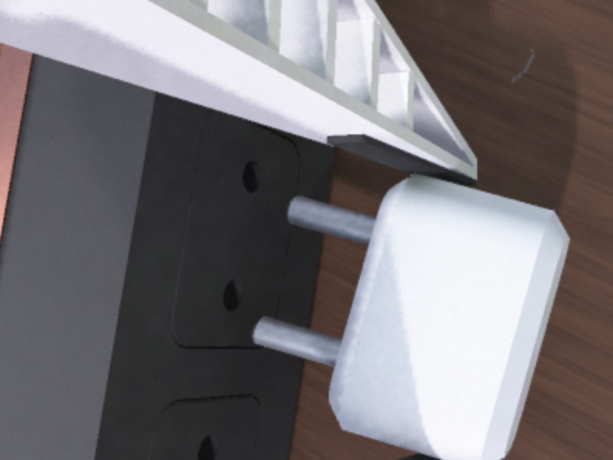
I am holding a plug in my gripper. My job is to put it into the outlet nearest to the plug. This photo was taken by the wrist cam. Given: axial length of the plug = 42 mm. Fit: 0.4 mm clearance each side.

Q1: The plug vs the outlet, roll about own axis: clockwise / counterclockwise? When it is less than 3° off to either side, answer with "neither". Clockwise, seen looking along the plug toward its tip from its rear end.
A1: neither

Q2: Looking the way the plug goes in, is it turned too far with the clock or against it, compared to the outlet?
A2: Against it

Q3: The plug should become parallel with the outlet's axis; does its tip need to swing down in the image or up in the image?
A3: Down

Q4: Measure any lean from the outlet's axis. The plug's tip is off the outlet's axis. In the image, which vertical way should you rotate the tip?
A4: Down

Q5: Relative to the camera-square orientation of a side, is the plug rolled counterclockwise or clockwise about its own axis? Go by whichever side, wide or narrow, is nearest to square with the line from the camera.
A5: Counterclockwise

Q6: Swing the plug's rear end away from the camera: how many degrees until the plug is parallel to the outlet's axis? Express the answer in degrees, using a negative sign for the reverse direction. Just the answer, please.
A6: -9

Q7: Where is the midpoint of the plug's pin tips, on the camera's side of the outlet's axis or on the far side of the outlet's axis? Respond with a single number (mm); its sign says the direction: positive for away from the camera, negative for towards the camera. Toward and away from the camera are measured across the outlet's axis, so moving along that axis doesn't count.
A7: -3.0

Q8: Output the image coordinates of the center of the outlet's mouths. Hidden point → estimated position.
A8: (242, 235)

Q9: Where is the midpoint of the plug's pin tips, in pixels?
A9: (274, 269)

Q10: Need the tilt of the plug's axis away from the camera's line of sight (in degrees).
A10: 69

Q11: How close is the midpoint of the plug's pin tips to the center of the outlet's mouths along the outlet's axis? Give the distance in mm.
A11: 8.0 mm

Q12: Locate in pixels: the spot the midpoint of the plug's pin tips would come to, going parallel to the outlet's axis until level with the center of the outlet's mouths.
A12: (227, 262)
